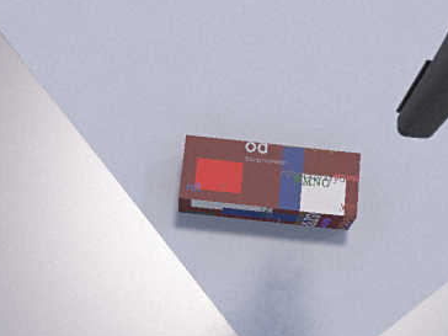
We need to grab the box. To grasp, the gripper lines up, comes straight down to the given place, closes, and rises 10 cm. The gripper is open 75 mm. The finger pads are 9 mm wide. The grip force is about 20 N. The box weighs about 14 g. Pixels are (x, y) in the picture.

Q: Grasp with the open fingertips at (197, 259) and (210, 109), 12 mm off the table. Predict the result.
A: It's held firmly, and lifts cleanly.
